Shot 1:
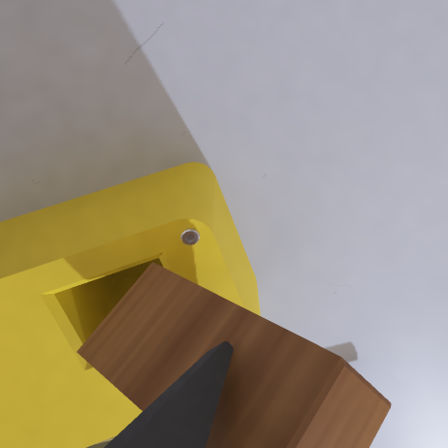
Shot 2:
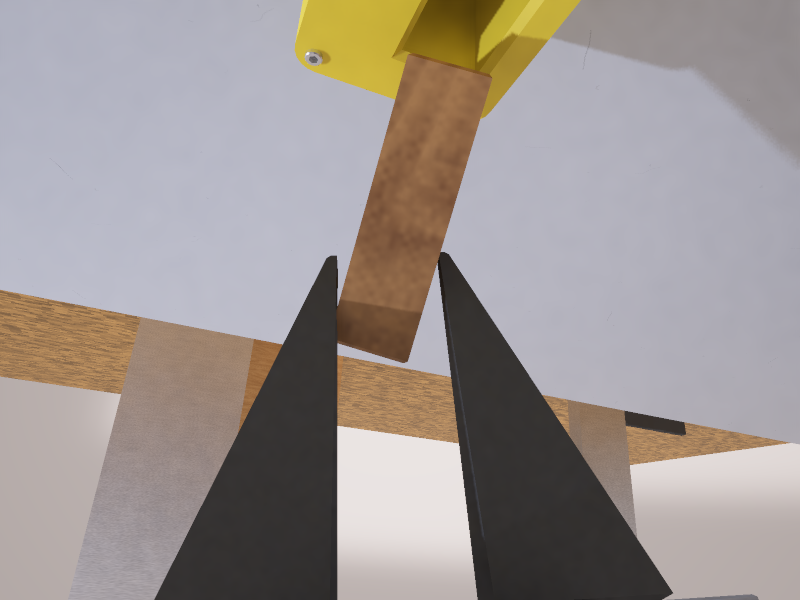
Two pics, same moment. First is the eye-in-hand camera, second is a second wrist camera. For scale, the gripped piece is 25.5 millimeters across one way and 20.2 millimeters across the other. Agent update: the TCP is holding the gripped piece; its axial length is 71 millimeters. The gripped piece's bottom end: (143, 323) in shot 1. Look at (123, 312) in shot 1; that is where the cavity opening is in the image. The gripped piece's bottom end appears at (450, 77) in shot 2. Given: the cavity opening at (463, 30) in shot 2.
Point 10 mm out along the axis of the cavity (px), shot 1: (116, 335)
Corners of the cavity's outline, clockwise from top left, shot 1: (51, 298), (158, 261), (188, 325), (89, 362)
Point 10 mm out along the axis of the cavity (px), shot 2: (462, 60)
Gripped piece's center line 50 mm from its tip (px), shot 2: (395, 268)
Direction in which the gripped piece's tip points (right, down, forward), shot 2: [0.28, -0.95, -0.13]
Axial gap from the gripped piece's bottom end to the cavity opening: 9.3 mm
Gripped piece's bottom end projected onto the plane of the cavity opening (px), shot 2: (451, 50)
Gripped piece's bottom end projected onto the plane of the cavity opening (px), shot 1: (147, 303)

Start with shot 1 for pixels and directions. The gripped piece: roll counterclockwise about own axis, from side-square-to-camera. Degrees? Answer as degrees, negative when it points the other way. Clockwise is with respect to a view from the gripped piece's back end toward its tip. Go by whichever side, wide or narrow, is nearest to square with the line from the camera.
-0.5

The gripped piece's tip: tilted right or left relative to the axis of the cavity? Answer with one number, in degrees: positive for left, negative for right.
28.4

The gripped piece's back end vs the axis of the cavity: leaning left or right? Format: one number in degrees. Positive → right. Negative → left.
28.4

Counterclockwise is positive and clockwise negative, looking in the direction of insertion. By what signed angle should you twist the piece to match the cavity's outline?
-21.4°

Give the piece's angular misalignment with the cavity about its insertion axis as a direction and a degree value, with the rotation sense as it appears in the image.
anticlockwise 21.4 deg

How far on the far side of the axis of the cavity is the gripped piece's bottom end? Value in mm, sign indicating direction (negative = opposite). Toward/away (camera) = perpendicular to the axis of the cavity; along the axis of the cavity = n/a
-3.6

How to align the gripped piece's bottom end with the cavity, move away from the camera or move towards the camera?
Away

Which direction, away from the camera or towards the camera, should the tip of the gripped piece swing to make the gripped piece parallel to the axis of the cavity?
Towards

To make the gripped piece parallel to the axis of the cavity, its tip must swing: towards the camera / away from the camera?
Towards

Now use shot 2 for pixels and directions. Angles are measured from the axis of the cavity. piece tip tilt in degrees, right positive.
15.5

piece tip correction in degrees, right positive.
-15.5

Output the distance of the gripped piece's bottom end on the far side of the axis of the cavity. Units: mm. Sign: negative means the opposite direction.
5.9

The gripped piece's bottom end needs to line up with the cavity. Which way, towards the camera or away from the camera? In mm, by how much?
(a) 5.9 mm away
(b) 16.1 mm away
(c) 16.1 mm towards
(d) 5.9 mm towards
d
